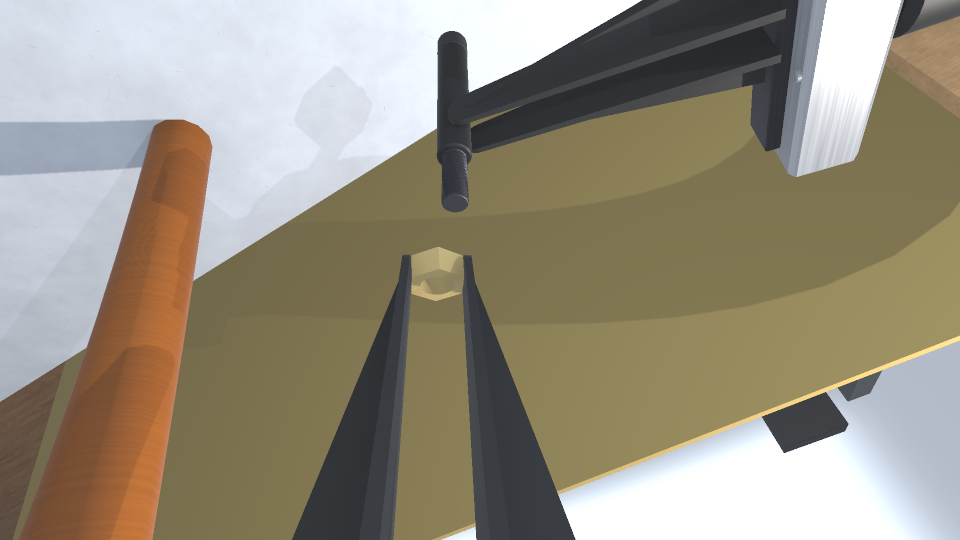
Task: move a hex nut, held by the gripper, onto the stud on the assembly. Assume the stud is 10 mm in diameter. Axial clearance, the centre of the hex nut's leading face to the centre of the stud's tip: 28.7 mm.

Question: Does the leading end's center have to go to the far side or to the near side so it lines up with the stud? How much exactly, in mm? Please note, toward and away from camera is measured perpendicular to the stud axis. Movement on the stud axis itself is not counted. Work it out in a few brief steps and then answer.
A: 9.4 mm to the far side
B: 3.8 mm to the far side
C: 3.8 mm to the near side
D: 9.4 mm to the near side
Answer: Leading end at (436, 263), stud at (455, 204)
Gap along the axis ≈ 28.7 mm
Pushed straight on, it lands at (437, 196)
Its miss has a component of 7.3 px to the near side
Scale that way ≈ 1.91 px/mm
Offset = 7.3 / 1.91 = 3.8 mm
So: B
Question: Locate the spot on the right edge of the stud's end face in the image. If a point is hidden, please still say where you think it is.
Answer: (468, 204)
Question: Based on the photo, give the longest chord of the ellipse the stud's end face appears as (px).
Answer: 27 px
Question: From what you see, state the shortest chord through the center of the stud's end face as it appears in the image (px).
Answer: 18 px
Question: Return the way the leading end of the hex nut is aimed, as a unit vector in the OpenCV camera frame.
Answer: [-0.09, -0.83, 0.56]
